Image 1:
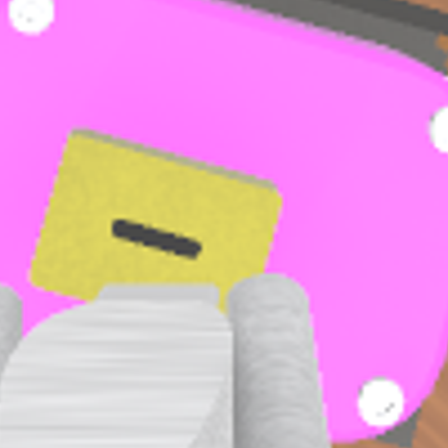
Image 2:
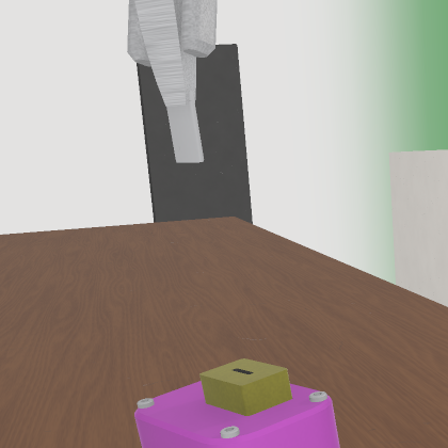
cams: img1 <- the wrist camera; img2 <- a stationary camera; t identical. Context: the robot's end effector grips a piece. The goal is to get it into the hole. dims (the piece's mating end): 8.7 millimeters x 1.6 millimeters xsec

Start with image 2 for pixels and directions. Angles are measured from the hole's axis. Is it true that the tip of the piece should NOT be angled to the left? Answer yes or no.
yes

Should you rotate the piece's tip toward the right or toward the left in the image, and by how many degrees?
Toward the right, 2.0°

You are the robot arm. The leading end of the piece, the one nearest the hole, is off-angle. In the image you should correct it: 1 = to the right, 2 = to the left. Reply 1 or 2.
1

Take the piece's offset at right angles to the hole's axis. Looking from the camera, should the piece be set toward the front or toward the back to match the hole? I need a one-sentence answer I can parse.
It should be set toward the back.

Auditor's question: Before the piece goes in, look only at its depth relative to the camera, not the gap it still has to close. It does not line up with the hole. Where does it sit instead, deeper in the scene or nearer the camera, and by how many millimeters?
Nearer the camera, 2.9 mm

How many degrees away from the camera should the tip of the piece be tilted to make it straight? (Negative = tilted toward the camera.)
-3.0°

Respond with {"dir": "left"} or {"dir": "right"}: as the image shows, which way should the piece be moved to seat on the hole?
{"dir": "right"}

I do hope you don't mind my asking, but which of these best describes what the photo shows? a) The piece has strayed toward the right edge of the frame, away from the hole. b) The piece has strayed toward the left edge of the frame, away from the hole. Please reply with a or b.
b
